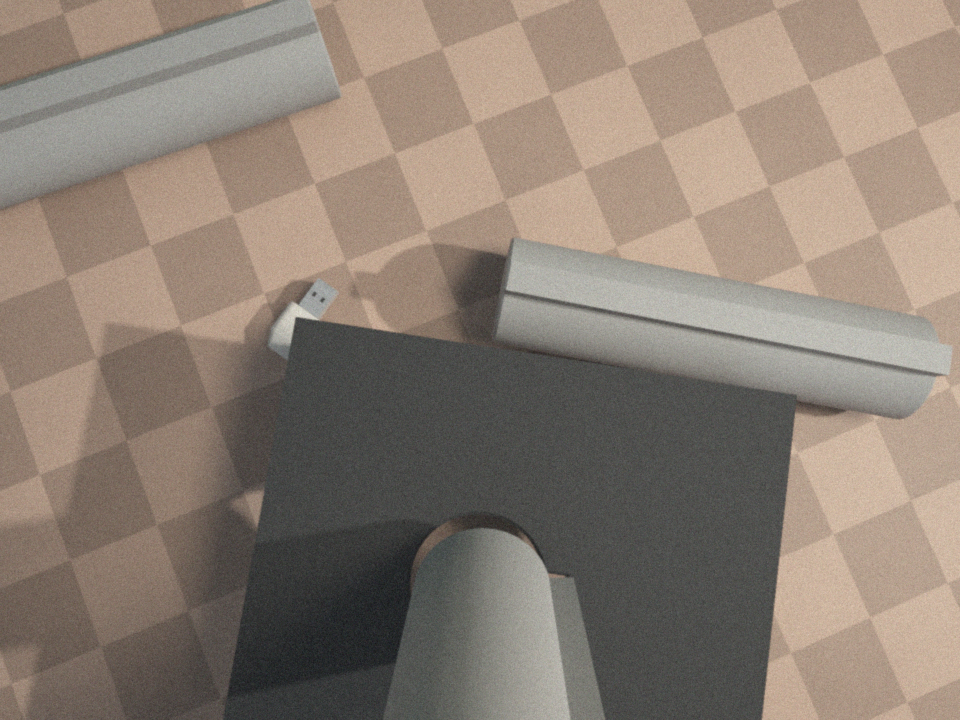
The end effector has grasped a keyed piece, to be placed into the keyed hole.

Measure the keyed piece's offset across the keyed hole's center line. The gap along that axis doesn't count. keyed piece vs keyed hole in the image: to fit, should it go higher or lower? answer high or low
high
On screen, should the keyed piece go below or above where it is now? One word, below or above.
above
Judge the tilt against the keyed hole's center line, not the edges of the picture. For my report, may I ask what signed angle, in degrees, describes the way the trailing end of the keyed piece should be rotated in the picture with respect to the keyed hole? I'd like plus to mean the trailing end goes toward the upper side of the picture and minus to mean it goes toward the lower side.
+15°
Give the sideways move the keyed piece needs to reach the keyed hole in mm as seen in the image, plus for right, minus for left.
-1.0 mm
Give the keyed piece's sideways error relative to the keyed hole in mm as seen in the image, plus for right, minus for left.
+1.0 mm
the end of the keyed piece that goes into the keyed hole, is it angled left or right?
right
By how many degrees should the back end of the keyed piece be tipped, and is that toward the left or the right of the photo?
3°, toward the right.
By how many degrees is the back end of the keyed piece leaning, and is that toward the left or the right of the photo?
3°, toward the left.
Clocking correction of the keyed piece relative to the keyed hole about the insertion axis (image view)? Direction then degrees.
CW 9 deg
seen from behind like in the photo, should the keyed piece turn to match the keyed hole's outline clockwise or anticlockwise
clockwise
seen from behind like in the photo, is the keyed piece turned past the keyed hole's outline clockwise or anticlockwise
anticlockwise
